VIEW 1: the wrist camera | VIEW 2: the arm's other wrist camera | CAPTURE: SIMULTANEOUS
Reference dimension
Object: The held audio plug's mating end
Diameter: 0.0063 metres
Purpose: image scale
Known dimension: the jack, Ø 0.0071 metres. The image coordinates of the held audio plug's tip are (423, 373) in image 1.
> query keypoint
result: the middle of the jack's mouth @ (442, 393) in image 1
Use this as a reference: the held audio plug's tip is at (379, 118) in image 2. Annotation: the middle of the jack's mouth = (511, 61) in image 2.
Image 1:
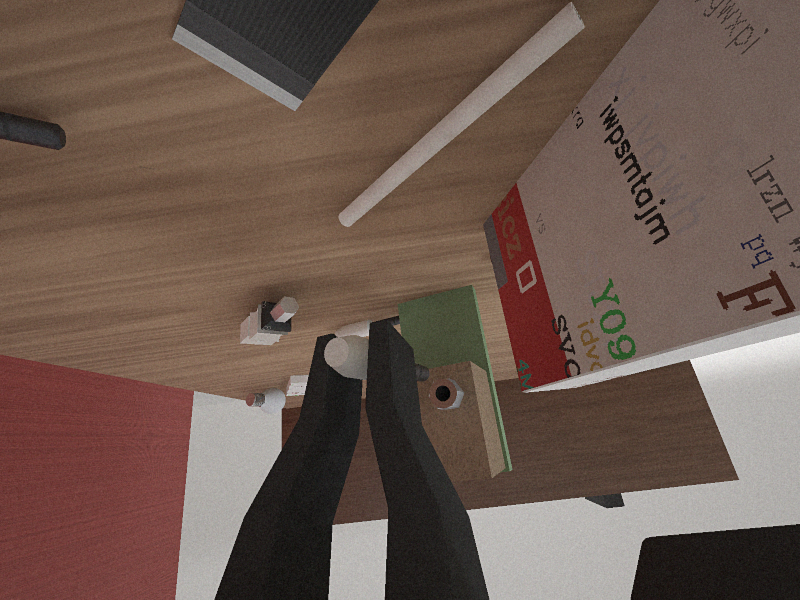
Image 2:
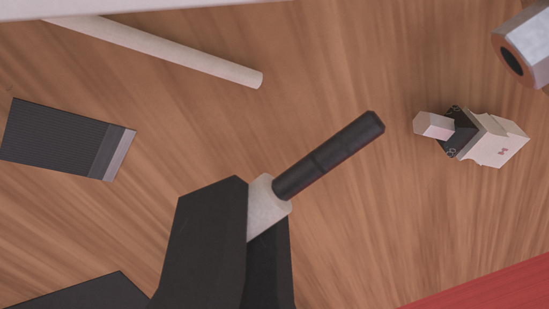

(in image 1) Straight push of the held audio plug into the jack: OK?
Not yet. Move the held audio plug 6 mm down in the image and 2 mm towards the camera. Then guide it straight in.
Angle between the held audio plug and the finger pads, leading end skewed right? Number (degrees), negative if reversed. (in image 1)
3
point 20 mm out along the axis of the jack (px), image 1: (428, 390)
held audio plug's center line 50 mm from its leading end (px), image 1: (355, 356)
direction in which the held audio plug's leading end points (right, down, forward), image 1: [0.43, 0.27, 0.86]
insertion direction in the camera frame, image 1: [0.40, 0.29, 0.87]
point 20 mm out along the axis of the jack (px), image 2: (421, 119)
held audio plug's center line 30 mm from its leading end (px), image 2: (277, 192)
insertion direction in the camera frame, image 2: [0.79, -0.54, -0.29]
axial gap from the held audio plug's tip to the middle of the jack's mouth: 27 mm
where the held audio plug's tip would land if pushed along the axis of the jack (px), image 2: (493, 43)
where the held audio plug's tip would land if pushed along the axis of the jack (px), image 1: (442, 380)
